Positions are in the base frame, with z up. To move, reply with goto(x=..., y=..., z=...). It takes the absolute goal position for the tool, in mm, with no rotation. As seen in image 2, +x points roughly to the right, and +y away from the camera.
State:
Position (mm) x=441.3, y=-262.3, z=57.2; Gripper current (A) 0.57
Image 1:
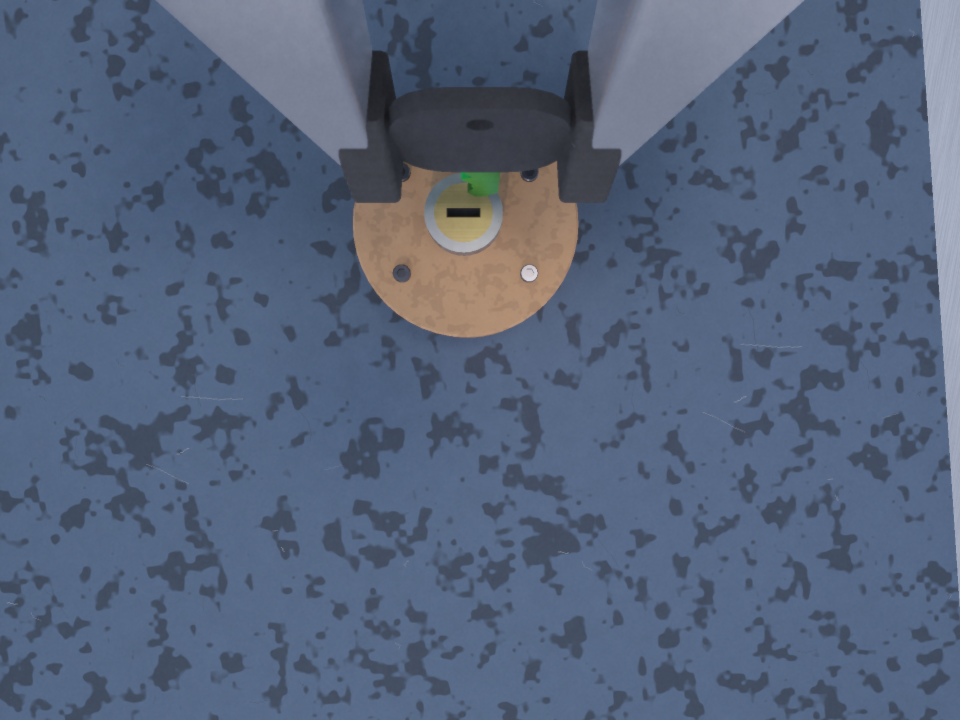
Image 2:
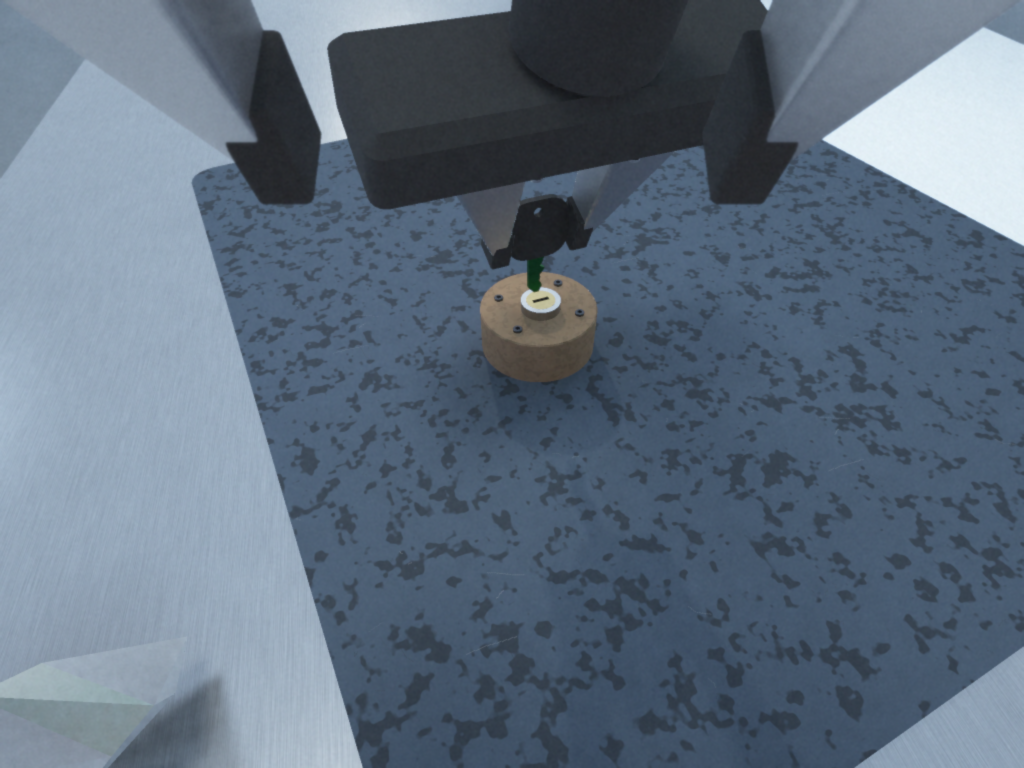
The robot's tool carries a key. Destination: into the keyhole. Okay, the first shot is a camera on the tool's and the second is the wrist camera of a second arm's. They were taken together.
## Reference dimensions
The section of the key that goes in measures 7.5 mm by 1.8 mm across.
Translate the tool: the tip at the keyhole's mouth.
goto(x=444.3, y=-258.9, z=49.2)
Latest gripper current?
0.57 A
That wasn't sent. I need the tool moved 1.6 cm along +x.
goto(x=457.3, y=-262.3, z=57.2)
